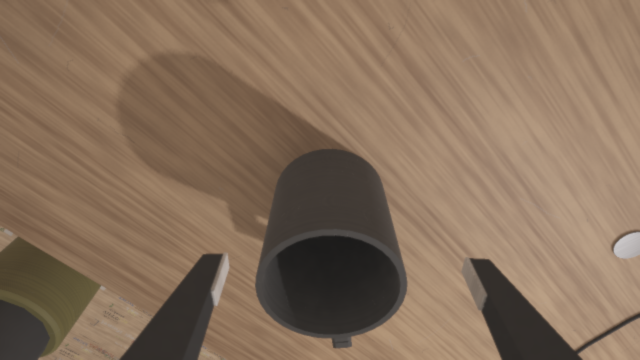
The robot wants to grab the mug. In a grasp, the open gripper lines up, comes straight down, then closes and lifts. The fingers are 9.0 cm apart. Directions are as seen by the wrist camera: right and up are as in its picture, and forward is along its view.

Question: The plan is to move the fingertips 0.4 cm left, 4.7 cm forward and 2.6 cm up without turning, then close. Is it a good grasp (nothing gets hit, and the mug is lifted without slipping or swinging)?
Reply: No.

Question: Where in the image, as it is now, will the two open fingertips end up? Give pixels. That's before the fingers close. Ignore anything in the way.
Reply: [244, 189] and [419, 192]
